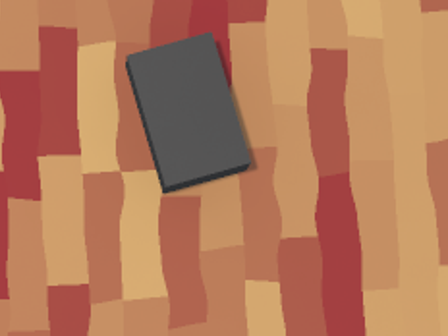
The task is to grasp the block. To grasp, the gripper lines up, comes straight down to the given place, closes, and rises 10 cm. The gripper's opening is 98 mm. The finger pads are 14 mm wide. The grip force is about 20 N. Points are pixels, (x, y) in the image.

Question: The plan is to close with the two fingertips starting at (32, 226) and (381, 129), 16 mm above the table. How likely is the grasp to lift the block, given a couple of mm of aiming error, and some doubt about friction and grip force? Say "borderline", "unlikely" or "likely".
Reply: borderline
